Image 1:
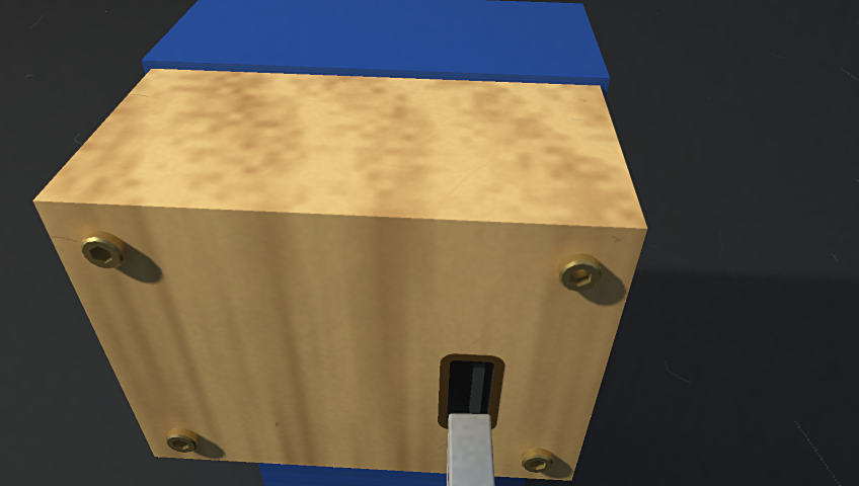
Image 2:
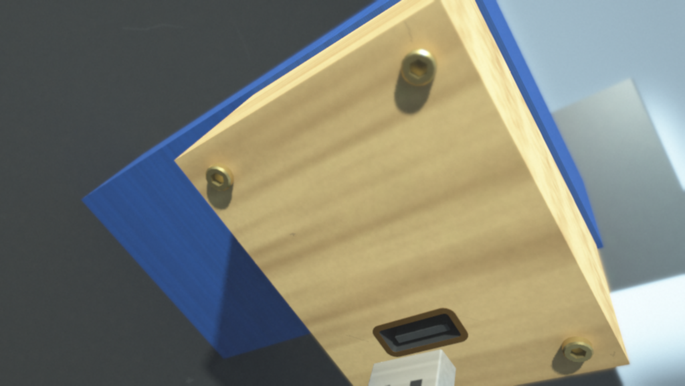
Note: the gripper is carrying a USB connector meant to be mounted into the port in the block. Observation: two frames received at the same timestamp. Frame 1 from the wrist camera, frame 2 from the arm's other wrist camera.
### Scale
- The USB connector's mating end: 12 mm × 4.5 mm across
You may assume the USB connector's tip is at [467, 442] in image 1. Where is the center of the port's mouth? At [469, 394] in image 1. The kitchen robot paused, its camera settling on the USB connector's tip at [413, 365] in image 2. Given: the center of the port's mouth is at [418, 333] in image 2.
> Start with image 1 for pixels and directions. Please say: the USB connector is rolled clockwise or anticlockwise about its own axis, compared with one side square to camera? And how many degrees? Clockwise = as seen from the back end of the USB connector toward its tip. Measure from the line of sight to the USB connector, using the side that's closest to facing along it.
Clockwise, 3°

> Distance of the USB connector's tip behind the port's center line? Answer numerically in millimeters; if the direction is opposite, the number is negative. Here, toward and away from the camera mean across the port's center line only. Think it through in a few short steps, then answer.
Image 1: tip at [467, 442], port at [469, 394]
Image 2: tip at [413, 365], port at [418, 333]
Let g be the gap along the axis, d the offset away from image 1's camera, and s the offset to the right in image 1
s ≈ -0.2 mm
In image 1 it looks 5.2 mm out along the axis: 0.8 g + 0.6 d = 5.2
In image 2 it looks 0.0 mm across the axis (right is positive): -0.78 d + 0.63 s = 0.0
Solving: g = 6.6 mm, d = -0.2 mm
Final answer: -0.2

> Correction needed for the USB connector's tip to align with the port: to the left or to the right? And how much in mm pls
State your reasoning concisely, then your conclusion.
Tip at [467, 442], port at [469, 394]
Gap along the axis ≈ 6.7 mm
Pushed straight in, it lands at [467, 393]
Its miss has a component of 1.7 px to the left
Scale that way ≈ 8.26 px/mm
Offset = 1.7 / 8.26 = 0.2 mm
Final answer: Right, 0.2 mm

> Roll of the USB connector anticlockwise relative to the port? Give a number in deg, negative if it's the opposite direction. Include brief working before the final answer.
Across its tip, its midline runs from [447, 442] to [487, 442]
Matched to the port, that would run from [447, 441] to [487, 442]
So it's rolled about 1° anticlockwise
Final answer: 1

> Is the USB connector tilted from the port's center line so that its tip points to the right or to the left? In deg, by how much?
Left, 2°

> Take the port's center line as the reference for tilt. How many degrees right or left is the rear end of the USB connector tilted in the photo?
2° right.
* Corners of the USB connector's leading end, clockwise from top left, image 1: [448, 412], [490, 412], [484, 469], [446, 468]
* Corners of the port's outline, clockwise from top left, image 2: [377, 331], [446, 312], [462, 335], [393, 352]
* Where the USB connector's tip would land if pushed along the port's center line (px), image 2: [419, 332]
